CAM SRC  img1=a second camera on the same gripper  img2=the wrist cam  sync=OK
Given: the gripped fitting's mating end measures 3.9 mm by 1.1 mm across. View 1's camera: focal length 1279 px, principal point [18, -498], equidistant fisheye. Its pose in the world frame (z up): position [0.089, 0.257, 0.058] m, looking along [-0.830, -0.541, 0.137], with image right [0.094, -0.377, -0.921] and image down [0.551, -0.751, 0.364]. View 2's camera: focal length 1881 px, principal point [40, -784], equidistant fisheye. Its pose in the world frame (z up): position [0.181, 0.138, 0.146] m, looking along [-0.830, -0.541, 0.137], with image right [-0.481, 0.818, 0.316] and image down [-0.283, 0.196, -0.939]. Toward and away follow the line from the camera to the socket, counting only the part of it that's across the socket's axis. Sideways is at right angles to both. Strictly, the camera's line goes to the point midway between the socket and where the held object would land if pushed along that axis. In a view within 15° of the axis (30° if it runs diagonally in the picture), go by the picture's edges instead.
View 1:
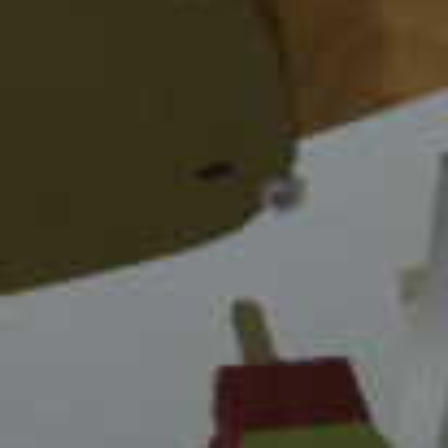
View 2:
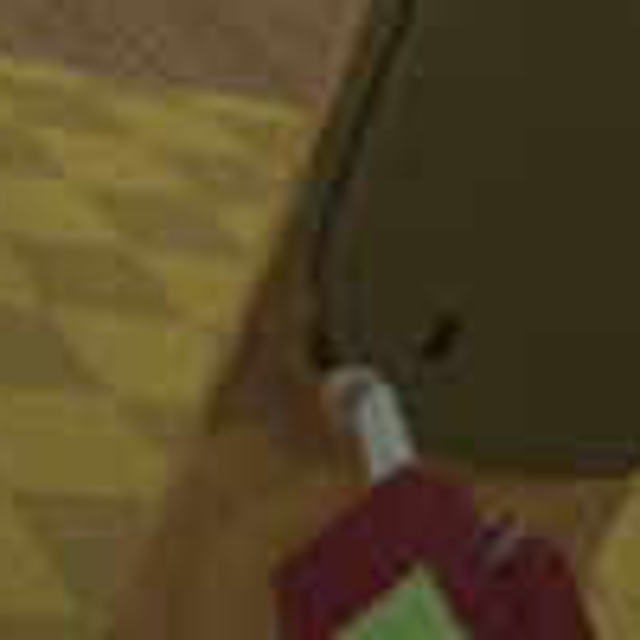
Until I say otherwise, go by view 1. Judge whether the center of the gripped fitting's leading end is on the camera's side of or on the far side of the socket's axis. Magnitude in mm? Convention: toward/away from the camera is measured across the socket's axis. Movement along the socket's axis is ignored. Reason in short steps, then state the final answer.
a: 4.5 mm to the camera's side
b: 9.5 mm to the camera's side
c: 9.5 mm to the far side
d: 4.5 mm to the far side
View 1: tip at [242, 301], socket at [216, 171]
View 2: tip at [371, 392], socket at [441, 339]
Let g be the gap along the axis, d the offset away from view 1's camera, and s the offset to the right in view 1
s ≈ 2.6 mm
In view 1 it looks 16.3 mm out along the axis: 0.56 g + 0.83 d - 0.01 s = 16.3
In view 2 it looks 1.3 mm out along the axis: 0.49 g - 0.76 d + 0.42 s = 1.3
Solving: g = 15.1 mm, d = 9.5 mm
Answer: c
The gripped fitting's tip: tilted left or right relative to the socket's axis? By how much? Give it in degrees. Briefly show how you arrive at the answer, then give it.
Tip at [242, 301]
10 mm back along its center line: [256, 350]
If it were straight, that would be at [245, 355]
The difference has a component of 11.5 px right
At about 9.12 px/mm, that's 11.5 / 9.12 = 1.3 mm
Its back end leans asin(1.3 / 10) = 7° that way, so its tip points left
Answer: 7° left
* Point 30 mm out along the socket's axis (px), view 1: [220, 323]
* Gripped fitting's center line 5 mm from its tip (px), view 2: [381, 427]
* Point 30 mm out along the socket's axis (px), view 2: [530, 503]
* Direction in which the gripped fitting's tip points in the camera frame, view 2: [0.00, 0.00, 1.00]
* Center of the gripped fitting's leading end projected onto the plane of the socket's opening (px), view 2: [338, 315]
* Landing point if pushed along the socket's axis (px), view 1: [239, 229]
